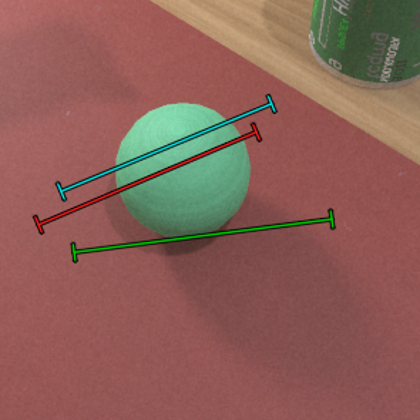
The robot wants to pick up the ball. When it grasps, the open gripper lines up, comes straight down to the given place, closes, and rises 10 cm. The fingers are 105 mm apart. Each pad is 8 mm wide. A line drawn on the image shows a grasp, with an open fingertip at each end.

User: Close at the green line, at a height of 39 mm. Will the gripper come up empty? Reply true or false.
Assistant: true
